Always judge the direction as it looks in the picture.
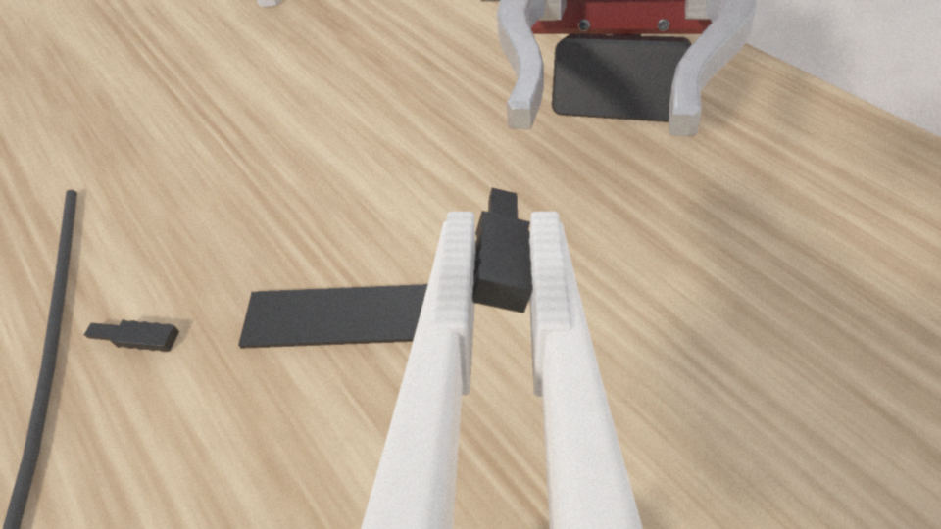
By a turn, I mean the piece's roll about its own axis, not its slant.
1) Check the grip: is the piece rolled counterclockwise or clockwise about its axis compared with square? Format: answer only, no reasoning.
Clockwise
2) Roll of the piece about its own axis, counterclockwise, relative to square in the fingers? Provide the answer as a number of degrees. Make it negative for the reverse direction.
-15
